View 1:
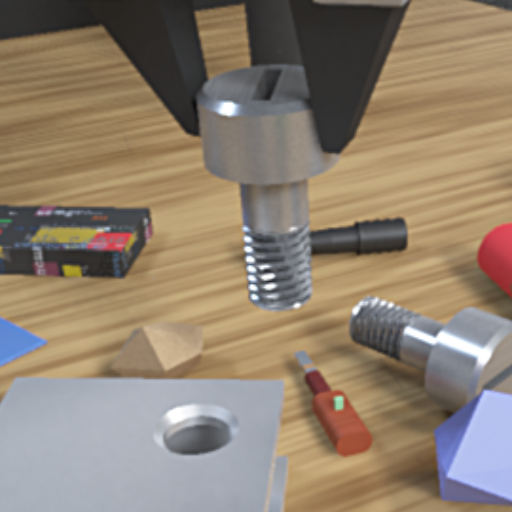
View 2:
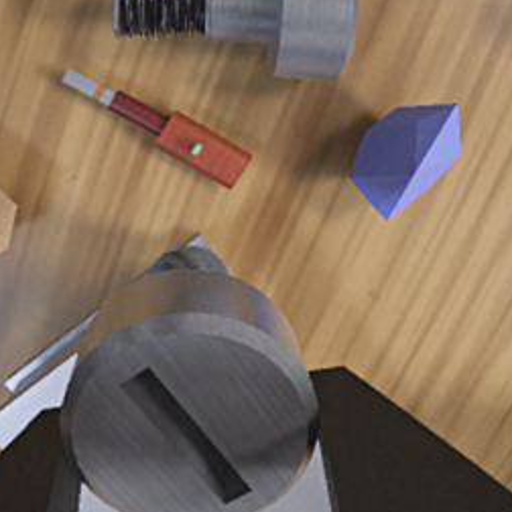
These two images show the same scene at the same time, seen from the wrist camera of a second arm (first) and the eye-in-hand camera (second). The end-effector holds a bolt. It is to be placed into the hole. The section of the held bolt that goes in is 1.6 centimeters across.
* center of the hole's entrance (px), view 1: (196,428)
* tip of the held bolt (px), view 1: (280,296)
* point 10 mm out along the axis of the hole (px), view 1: (191,394)
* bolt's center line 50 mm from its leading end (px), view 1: (267,89)
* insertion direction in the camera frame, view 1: [0.04, 0.81, 0.58]
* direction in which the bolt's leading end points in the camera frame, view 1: [0.05, 0.79, 0.61]
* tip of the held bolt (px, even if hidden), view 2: (189,284)
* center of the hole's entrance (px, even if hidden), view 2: (190,379)
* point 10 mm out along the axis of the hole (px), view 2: (189,399)
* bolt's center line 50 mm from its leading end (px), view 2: (189,435)
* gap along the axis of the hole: 22.3 mm
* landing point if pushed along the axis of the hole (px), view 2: (190,251)
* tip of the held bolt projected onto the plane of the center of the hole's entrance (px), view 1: (284,373)
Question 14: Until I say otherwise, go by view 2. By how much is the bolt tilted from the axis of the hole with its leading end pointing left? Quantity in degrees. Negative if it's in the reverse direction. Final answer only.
1
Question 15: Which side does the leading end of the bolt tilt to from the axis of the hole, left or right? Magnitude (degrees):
left, 1 degree
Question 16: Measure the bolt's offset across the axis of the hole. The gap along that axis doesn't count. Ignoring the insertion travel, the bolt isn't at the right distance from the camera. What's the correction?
Move it farther from the camera.
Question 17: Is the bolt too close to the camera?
Yes.
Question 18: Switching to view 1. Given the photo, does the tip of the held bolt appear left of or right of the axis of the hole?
right
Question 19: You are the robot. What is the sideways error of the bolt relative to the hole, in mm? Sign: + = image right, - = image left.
+23.1 mm
